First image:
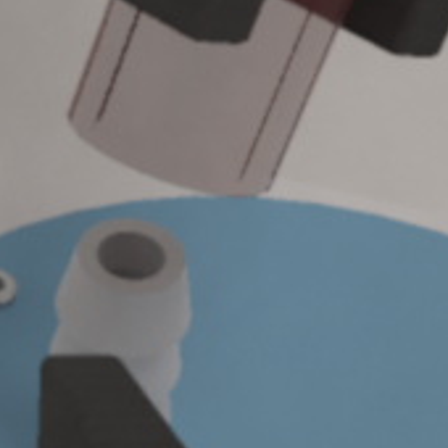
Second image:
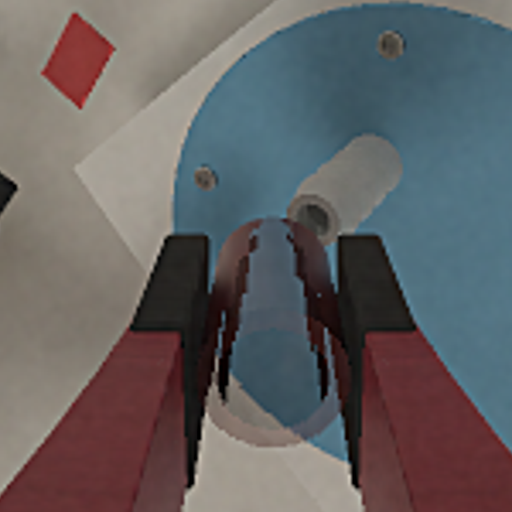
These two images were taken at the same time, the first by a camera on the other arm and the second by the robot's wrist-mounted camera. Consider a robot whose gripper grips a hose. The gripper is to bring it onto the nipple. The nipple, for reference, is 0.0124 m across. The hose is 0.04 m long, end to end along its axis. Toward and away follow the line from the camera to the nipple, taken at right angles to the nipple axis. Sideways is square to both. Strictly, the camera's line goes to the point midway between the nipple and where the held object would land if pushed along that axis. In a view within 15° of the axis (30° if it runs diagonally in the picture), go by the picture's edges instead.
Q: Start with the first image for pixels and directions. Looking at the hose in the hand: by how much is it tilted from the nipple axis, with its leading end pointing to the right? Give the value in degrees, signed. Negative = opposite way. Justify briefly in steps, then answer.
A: Leading end at [167, 150]
10 mm back along its center line: [212, 39]
If it were straight, that would be at [183, 56]
The difference has a component of 25.6 px to the right
At about 12.86 px/mm, that's 25.6 / 12.86 = 2.0 mm
Its rear end leans asin(2.0 / 10) = 12° that way, so its leading end points to the left
Final answer: -12
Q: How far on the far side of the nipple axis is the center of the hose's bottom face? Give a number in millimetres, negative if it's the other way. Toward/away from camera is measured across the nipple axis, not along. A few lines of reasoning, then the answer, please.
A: The first image: leading end at [167, 150], nipple at [131, 255]
The second image: leading end at [273, 271], nipple at [312, 221]
Let g be the gap along the axis, d the offset away from the first image's camera, and s the offset to the right in the first image
s ≈ 1.6 mm
In the first image it looks 9.1 mm out along the axis: 0.71 g + 0.71 d - 0.01 s = 9.1
In the second image it looks 9.8 mm out along the axis: 0.54 g - 0.84 d + 0.04 s = 9.8
Solving: g = 14.9 mm, d = -2.0 mm
Final answer: -2.0
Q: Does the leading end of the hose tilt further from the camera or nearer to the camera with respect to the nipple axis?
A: nearer
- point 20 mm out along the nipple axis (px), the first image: [158, 85]
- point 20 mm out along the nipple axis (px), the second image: [259, 271]
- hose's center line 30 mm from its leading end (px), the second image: [273, 346]
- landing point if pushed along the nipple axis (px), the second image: [311, 235]
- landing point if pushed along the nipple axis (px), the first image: [146, 274]
